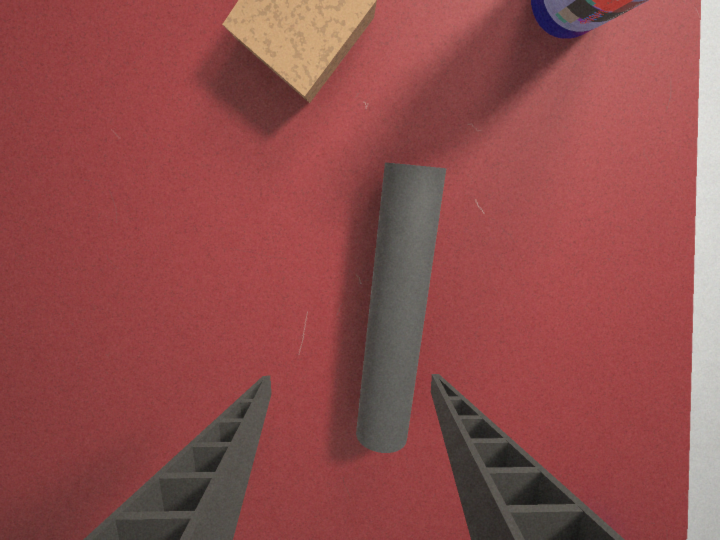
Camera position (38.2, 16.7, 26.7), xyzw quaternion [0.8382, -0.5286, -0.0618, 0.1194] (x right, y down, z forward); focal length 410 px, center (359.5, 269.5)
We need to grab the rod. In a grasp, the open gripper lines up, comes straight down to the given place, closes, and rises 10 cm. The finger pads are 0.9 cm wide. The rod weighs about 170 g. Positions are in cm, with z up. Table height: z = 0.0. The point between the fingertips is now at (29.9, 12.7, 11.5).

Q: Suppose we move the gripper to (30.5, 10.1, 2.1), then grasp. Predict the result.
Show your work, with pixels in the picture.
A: Open fingertips: (339, 314) and (443, 314)
Their height above the table: 2.1 cm
Way in: clear.
The fingers overlap it by 1.5 cm from their tips.
Width at the pads: 3.6 cm
Once gripped, the pads press on it about 10° from head-on.
Weight: about 170 g
Center of mass: (396, 312), 0.1 cm horizontally from the middle of where it's gripped
The pads can hold that.
Answer: It's held firmly, and lifts cleanly.

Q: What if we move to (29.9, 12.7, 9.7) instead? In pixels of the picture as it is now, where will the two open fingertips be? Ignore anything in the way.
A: (278, 364) and (423, 362)

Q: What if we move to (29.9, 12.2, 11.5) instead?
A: (282, 389) and (442, 387)

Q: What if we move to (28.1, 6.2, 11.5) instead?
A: (390, 471) and (538, 469)

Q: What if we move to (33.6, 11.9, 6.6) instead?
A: (332, 283) and (461, 282)
